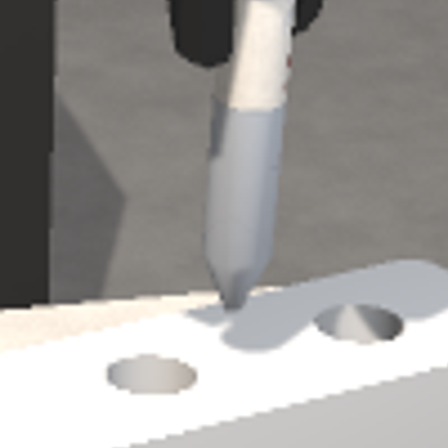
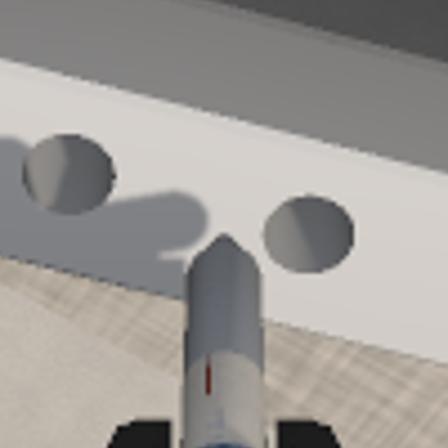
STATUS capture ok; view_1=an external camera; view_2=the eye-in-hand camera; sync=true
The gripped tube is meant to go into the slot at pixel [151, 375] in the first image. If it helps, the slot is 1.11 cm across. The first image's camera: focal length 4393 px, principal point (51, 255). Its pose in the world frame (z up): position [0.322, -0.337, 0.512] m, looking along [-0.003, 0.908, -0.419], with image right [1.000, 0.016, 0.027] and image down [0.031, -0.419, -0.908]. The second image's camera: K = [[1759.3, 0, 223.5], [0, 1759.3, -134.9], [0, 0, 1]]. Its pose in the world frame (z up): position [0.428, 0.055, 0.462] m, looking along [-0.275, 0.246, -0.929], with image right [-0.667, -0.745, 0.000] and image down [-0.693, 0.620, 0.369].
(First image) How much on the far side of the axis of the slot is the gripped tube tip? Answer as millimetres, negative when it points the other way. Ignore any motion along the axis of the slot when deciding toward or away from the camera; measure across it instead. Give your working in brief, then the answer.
The first image: leading end at (232, 308), slot at (151, 375)
The second image: leading end at (223, 241), slot at (308, 235)
Let g be the gap along the axis, d the offset away from the first image's camera, and s the offset to the right in the first image
s ≈ 9.2 mm
In the first image it looks 8.3 mm out along the axis: 0.9 g + 0.44 d = 8.3
In the second image it looks -9.9 mm across the axis (right is positive): -0.82 d - 0.58 s = -9.9
Solving: g = 6.5 mm, d = 5.6 mm
Final answer: 5.6
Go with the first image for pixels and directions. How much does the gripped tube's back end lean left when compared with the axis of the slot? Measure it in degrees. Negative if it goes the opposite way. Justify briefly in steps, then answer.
Leading end at (232, 308)
30 mm back along its center line: (251, 76)
If it were straight, that would be at (243, 73)
The difference has a component of 7.8 px right
At about 8.68 px/mm, that's 7.8 / 8.68 = 0.9 mm
Its back end leans asin(0.9 / 30) = 2° that way, so its leading end points left
Final answer: -2
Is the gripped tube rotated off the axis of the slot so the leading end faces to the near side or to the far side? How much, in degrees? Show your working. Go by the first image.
Leading end at (232, 308)
30 mm back along its center line: (251, 76)
If it were straight, that would be at (243, 73)
The difference has a component of 2.5 px to the near side
At about 3.3 px/mm, that's 2.5 / 3.3 = 0.8 mm
Its back end leans asin(0.8 / 30) = 2° that way, so its leading end points to the far side
Final answer: 2 degrees to the far side
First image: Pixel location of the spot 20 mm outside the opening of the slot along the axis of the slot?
(157, 220)
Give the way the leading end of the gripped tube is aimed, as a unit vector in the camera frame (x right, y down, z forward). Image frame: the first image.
[-0.06, 0.89, 0.44]
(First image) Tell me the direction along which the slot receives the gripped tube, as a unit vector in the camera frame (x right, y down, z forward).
[-0.03, 0.91, 0.42]
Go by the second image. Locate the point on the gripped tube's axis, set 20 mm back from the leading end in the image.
(223, 343)
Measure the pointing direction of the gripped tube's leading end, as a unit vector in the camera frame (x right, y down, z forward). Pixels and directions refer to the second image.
[0.00, -0.33, 0.94]
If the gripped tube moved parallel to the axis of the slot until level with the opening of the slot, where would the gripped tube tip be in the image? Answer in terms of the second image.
(224, 210)
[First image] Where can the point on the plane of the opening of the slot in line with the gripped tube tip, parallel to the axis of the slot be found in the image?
(229, 357)
